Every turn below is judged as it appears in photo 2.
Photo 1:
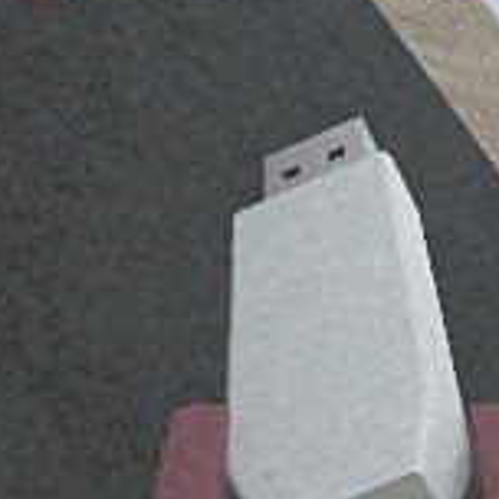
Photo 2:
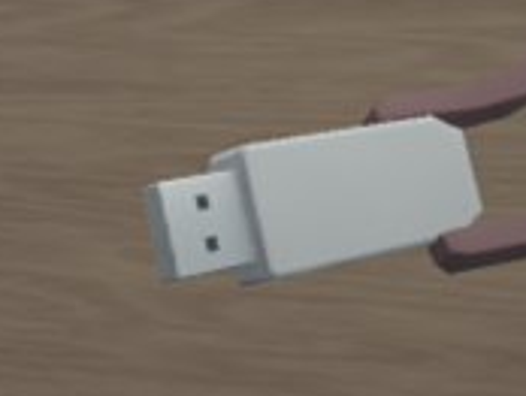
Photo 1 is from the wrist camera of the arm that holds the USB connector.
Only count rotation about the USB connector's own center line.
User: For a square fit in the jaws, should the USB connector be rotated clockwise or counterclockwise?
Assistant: Counterclockwise
